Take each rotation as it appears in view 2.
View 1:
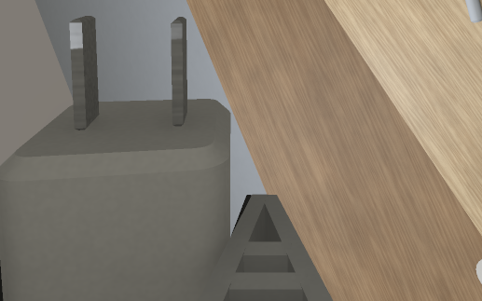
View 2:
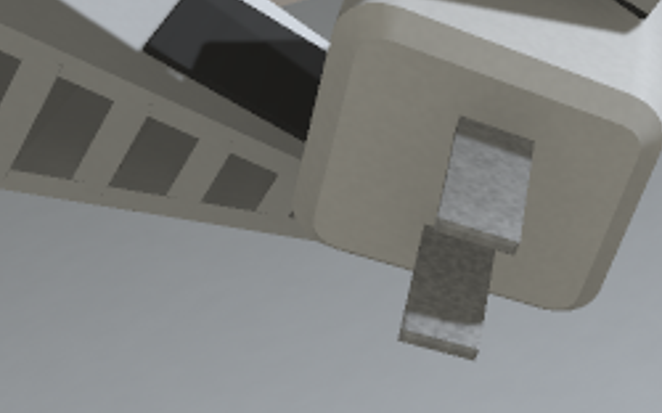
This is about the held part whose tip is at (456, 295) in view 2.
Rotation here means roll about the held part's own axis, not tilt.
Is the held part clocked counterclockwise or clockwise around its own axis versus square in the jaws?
counterclockwise
